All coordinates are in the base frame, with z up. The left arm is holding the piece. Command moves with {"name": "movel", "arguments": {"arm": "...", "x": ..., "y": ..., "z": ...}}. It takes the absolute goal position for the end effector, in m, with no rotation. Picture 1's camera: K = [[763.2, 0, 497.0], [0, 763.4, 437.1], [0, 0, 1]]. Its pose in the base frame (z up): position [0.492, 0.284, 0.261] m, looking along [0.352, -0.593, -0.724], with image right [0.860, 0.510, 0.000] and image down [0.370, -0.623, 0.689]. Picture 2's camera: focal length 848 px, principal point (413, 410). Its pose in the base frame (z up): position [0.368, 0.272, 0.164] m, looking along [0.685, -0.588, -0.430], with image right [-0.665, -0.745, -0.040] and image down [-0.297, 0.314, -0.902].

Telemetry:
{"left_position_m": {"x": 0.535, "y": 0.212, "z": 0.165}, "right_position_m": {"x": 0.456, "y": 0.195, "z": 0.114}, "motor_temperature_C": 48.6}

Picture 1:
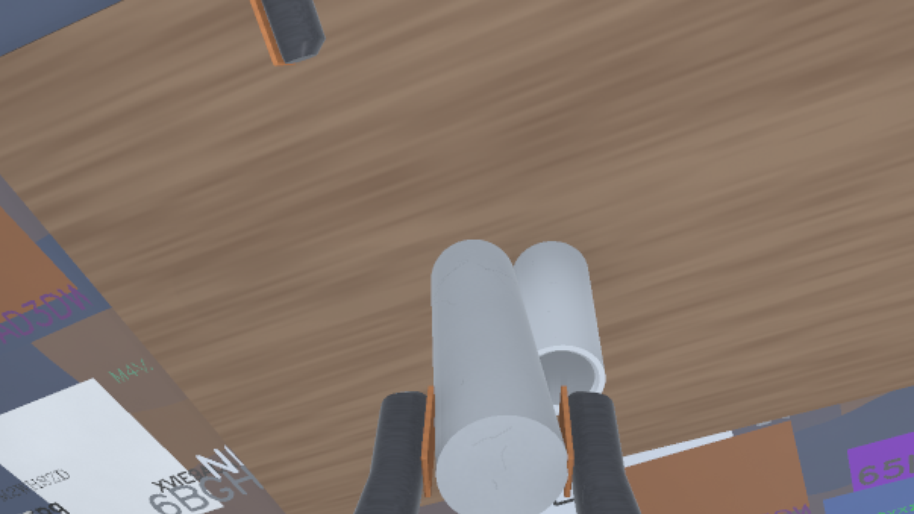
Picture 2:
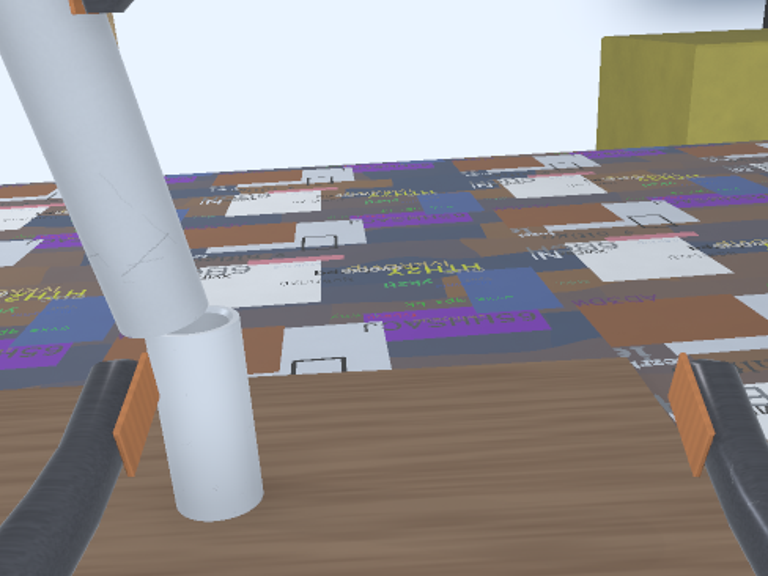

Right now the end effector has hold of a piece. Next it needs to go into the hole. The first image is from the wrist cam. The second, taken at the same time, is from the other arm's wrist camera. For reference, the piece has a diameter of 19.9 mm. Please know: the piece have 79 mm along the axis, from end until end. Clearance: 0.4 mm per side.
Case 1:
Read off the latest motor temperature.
48.6 C
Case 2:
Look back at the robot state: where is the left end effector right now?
{"x": 0.535, "y": 0.212, "z": 0.165}
